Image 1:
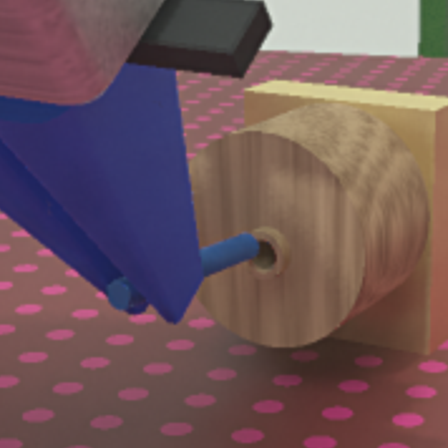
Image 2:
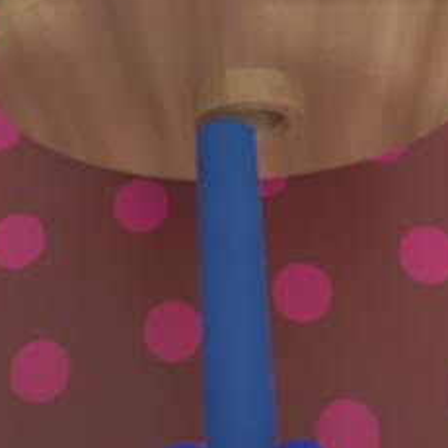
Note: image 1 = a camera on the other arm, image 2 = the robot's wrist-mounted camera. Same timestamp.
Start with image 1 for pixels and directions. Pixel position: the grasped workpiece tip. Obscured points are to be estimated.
[247, 245]

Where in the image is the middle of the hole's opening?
[261, 255]

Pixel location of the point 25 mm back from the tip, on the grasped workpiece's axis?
[188, 268]

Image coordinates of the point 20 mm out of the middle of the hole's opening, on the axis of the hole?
[215, 280]

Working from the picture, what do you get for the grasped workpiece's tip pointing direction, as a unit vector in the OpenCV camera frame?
[0.42, -0.31, 0.85]

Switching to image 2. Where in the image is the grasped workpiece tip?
[225, 131]

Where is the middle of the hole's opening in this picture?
[250, 126]

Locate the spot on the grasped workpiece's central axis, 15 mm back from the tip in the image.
[232, 277]

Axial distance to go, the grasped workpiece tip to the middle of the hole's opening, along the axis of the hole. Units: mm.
2 mm

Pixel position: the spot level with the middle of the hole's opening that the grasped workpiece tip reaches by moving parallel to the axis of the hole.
[224, 117]

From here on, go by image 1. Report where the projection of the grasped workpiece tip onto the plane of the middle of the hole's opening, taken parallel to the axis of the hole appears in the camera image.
[251, 244]

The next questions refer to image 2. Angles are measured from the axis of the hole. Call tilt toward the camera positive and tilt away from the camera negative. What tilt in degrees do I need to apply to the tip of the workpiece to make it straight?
+3.9°

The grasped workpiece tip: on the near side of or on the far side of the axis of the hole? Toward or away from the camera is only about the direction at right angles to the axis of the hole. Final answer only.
near side

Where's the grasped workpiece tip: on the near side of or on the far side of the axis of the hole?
near side

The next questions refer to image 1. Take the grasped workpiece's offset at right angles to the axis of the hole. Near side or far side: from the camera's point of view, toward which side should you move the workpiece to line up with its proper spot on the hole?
Near side

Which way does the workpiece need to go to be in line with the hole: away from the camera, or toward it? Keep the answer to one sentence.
It needs to go toward the camera.
